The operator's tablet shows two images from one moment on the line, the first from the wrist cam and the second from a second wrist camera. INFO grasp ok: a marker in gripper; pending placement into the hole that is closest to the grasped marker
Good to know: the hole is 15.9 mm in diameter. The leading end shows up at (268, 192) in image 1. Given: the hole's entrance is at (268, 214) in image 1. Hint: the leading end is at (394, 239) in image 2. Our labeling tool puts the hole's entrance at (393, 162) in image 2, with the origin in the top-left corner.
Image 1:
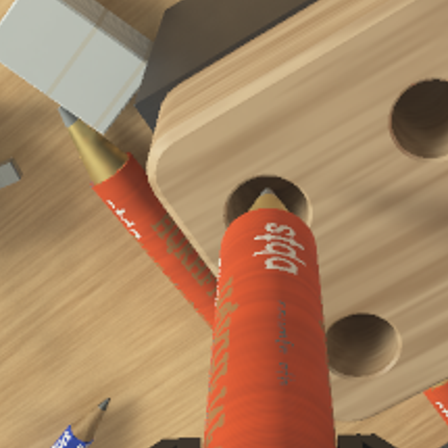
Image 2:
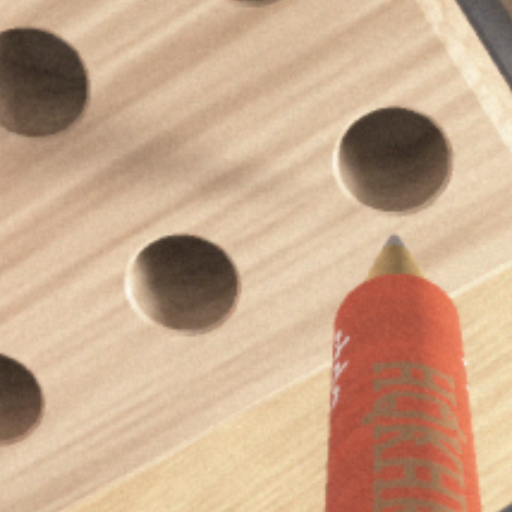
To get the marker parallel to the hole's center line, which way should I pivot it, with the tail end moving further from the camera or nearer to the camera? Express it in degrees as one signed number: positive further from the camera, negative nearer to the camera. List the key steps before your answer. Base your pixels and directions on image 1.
If it were straight, the marker would be seen about 25° from end-on
It's seen about 23° from end-on
Its tail end leans 25 - 23 = 2° nearer to the camera, so its leading end points further from the camera
So: 2
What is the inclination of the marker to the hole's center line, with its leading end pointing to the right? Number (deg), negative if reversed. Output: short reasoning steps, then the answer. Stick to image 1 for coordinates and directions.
Leading end at (268, 192)
50 mm back along its center line: (269, 335)
If it were straight, that would be at (271, 345)
The difference has a component of 1.8 px to the left
At about 7.24 px/mm, that's 1.8 / 7.24 = 0.2 mm
Its tail end leans asin(0.2 / 50) = 0° that way
So: 0
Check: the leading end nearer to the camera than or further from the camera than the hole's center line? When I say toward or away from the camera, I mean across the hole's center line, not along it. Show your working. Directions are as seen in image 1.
Image 1: leading end at (268, 192), hole at (268, 214)
Image 2: leading end at (394, 239), hole at (393, 162)
Let g be the gap along the axis, d the offset away from image 1's camera, and s the offset to the right in image 1
s ≈ 0.1 mm
In image 1 it looks -4.1 mm out along the axis: 0.45 g + 0.9 d = -4.1
In image 2 it looks 10.6 mm out along the axis: 0.37 g - 0.93 d = 10.6
Solving: g = 7.6 mm, d = -8.4 mm
So: Nearer
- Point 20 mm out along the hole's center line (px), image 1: (269, 265)
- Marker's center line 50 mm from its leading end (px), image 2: (401, 457)
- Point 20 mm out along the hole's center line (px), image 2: (394, 220)
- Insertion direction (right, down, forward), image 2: [0.00, -0.40, 0.92]
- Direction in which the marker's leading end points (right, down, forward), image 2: [-0.01, -0.43, 0.90]
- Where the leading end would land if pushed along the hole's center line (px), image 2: (393, 216)
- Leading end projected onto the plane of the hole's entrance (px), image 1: (267, 174)
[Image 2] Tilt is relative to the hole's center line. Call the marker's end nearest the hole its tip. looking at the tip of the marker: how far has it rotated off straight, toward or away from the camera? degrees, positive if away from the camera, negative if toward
-2°
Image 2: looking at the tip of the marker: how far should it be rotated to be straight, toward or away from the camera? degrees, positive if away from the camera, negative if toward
+2°
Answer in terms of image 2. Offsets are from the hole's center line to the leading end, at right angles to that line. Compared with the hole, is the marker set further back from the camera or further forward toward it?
Further back
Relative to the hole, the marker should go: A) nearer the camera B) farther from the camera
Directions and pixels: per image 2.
A
